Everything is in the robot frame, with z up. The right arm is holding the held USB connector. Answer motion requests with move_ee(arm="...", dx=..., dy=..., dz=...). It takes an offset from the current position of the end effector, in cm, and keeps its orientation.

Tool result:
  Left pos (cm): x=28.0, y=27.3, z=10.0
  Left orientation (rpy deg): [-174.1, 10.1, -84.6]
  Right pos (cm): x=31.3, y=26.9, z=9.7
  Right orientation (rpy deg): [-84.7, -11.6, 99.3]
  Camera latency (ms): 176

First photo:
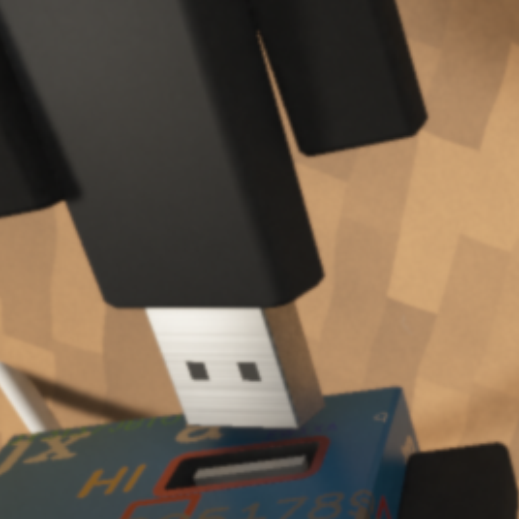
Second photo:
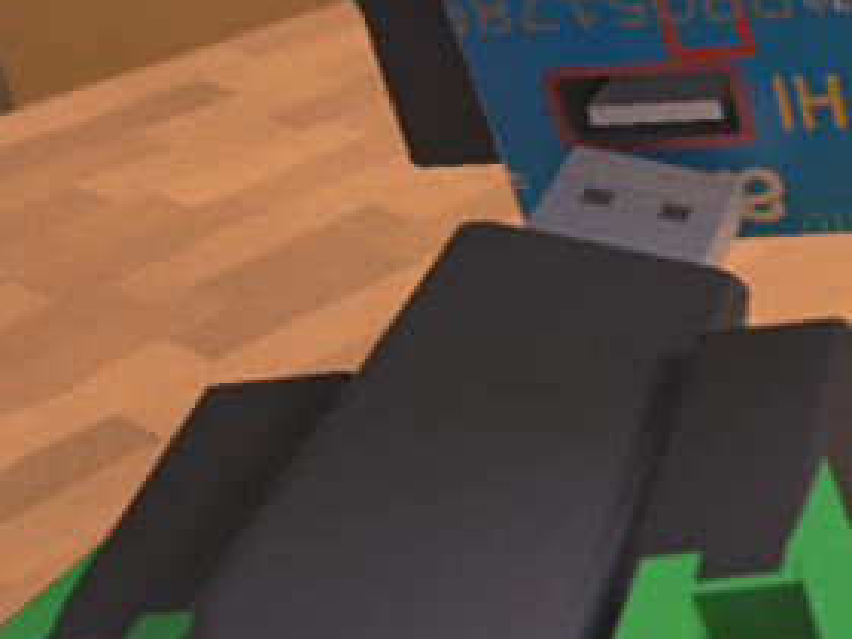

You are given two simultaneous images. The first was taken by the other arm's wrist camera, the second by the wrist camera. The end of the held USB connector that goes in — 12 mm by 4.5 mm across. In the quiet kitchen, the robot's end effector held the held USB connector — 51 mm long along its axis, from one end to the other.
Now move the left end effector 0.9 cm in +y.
move_ee(arm="left", dx=0.0, dy=0.9, dz=0.0)
